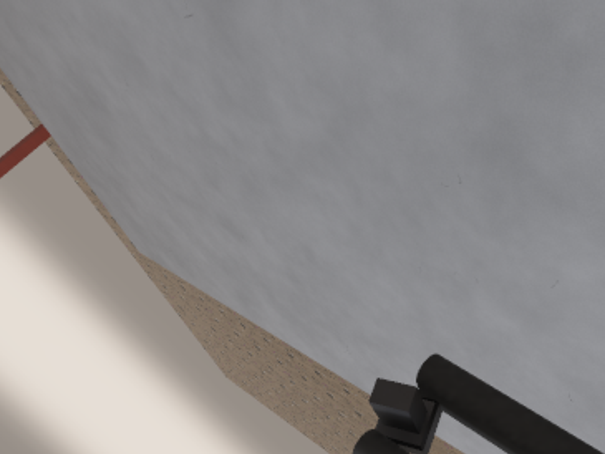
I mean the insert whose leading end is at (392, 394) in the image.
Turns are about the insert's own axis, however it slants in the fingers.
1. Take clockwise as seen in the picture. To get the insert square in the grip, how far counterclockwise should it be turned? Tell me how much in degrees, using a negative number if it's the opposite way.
-20
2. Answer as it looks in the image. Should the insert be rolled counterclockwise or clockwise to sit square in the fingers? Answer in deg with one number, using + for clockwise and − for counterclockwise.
20
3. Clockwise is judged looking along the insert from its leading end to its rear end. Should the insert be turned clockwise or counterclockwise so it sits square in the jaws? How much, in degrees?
clockwise, 20 deg
